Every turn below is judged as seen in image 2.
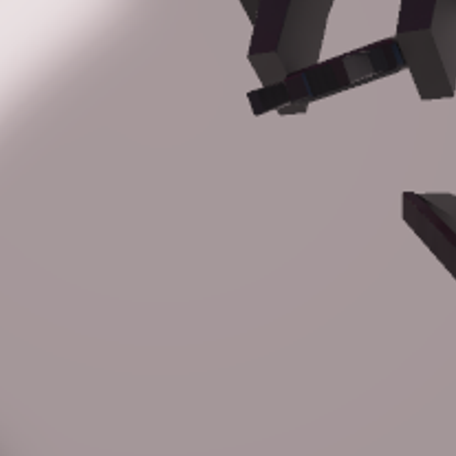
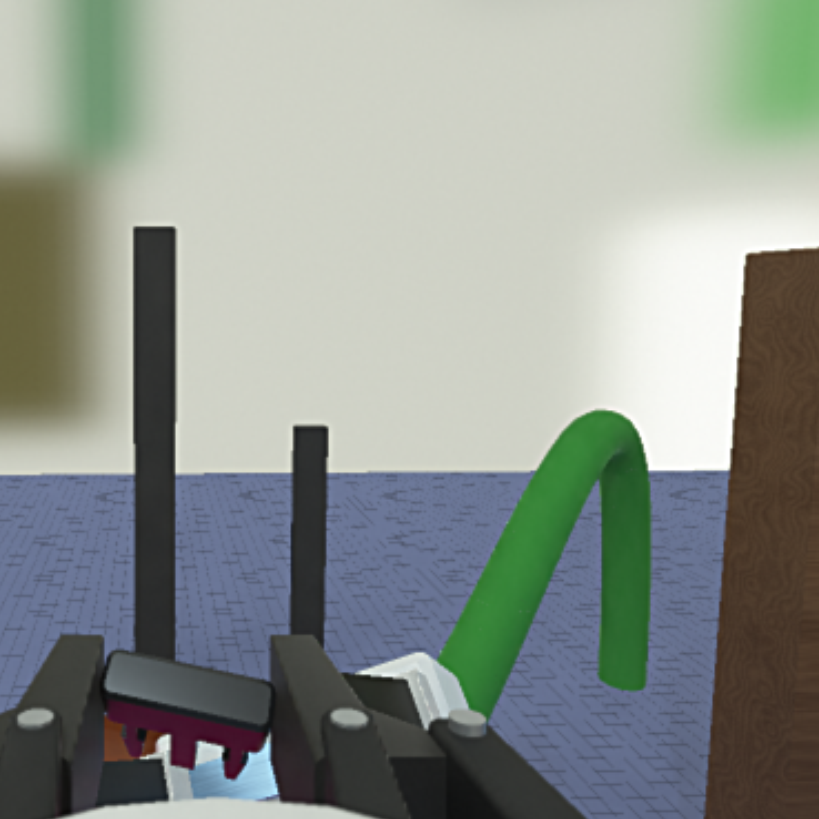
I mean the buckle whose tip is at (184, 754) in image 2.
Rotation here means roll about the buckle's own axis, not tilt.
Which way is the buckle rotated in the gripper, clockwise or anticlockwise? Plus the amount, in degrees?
Clockwise, 11.9 degrees
